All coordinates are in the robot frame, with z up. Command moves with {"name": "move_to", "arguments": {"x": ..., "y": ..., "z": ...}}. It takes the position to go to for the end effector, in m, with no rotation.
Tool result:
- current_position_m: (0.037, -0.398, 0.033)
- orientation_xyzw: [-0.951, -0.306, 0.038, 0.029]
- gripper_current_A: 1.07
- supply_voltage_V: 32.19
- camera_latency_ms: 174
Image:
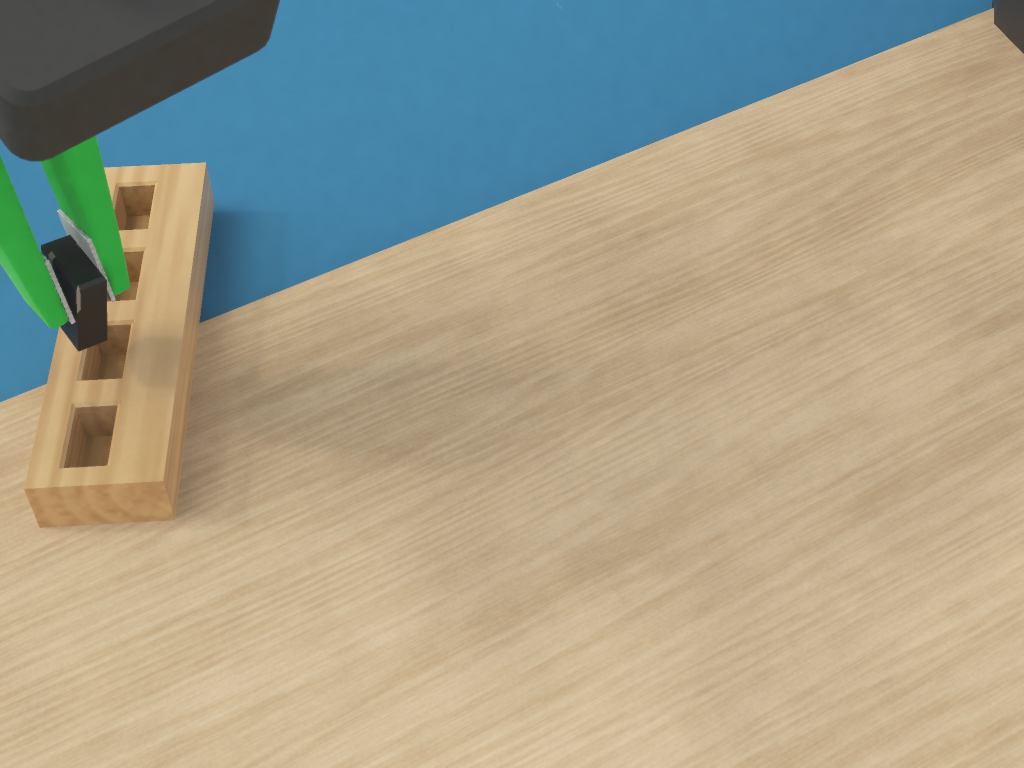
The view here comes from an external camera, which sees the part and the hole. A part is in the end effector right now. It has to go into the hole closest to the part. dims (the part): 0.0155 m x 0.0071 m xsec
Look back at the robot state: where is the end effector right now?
(0.037, -0.398, 0.033)
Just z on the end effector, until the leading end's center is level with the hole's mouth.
{"name": "move_to", "arguments": {"x": 0.037, "y": -0.398, "z": 0.023}}
